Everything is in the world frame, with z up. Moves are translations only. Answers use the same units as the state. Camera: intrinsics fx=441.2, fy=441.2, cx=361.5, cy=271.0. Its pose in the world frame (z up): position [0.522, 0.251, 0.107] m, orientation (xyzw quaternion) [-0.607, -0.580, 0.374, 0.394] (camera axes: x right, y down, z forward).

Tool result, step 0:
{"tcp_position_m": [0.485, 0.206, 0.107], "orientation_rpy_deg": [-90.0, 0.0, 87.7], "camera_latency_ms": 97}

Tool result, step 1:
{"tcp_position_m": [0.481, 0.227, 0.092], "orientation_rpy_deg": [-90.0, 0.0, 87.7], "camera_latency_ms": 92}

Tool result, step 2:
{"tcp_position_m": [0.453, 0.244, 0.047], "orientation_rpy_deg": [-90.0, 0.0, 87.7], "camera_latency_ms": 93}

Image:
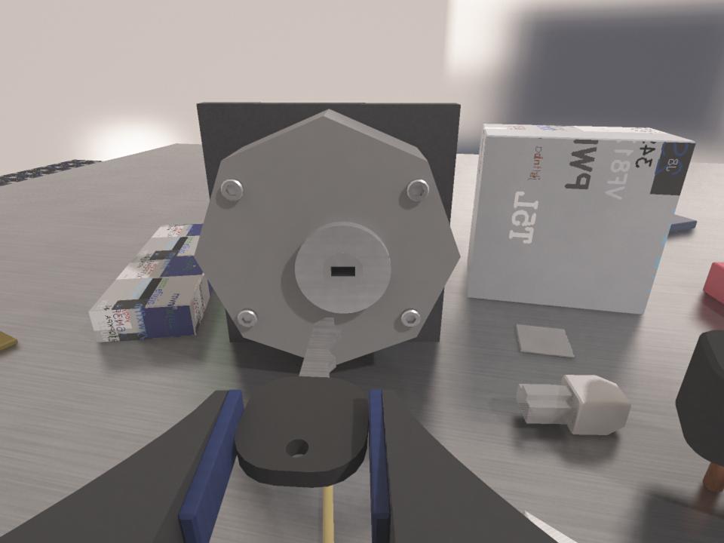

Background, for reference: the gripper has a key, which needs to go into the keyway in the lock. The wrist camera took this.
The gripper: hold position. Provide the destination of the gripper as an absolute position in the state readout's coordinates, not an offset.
[0.453, 0.244, 0.047]
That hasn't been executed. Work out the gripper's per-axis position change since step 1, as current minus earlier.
[-0.028, 0.017, -0.045]
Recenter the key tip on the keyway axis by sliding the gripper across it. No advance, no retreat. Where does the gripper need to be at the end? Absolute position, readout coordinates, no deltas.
[0.453, 0.247, 0.049]
